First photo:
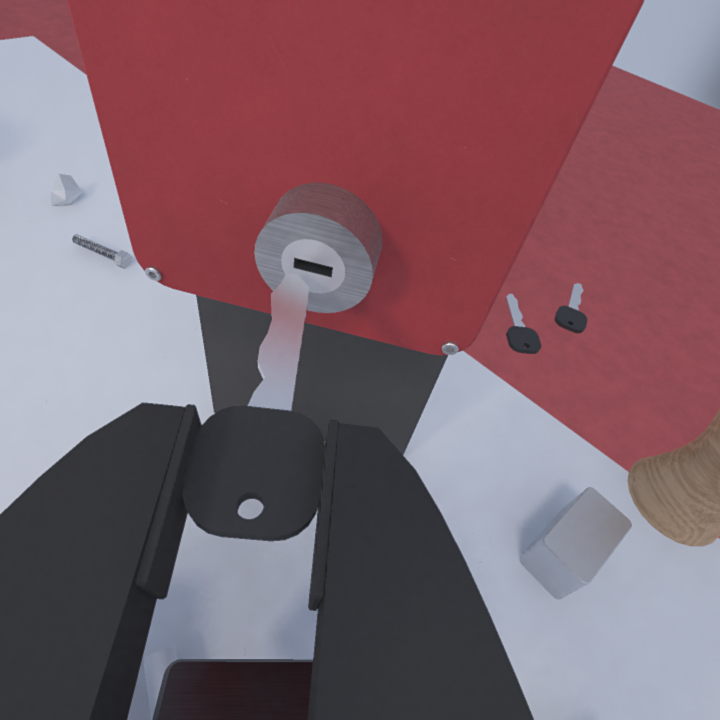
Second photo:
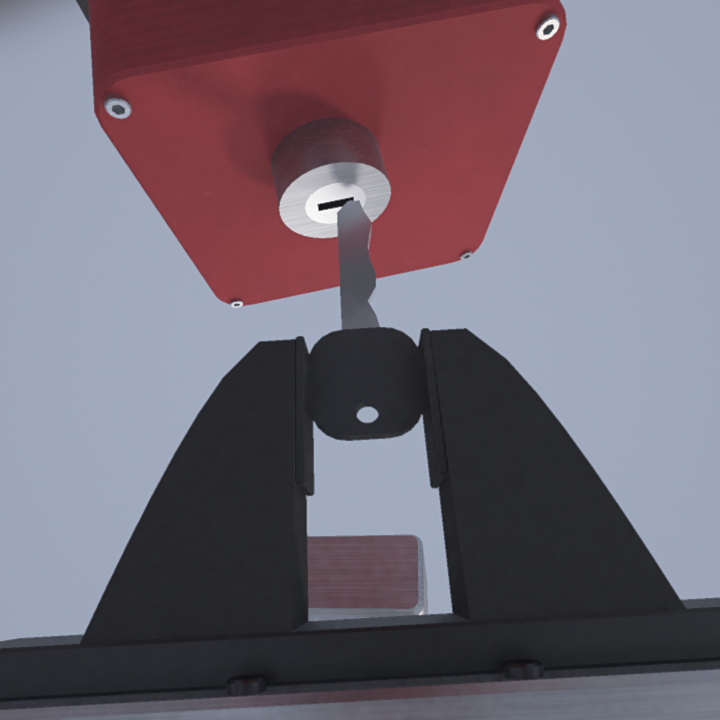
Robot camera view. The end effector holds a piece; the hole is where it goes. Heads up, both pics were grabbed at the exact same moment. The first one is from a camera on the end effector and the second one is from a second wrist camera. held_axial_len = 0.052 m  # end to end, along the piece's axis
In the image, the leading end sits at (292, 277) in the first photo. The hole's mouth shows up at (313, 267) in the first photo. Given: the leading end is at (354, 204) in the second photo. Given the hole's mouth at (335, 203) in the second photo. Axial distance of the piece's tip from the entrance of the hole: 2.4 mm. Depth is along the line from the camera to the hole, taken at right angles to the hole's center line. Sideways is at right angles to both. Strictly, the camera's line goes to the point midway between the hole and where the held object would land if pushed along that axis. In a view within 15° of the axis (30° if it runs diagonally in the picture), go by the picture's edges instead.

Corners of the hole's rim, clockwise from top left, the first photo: (294, 257), (333, 267), (331, 277), (293, 267)
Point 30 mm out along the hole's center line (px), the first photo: (266, 376)
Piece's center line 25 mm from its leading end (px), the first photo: (273, 379)
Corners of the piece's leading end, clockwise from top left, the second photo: (348, 200), (359, 200), (359, 207), (349, 208)
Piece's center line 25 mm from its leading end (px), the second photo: (360, 301)
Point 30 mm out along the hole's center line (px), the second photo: (365, 324)
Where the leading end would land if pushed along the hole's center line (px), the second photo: (351, 195)
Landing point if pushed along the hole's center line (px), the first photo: (295, 270)

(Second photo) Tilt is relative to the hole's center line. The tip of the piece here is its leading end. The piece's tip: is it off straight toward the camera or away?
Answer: Away, by 7°.

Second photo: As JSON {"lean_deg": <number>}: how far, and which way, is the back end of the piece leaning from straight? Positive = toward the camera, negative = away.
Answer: {"lean_deg": 7}

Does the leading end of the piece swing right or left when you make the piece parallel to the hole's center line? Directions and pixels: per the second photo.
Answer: Left

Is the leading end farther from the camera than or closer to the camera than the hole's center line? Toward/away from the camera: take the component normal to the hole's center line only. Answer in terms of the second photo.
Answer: Closer
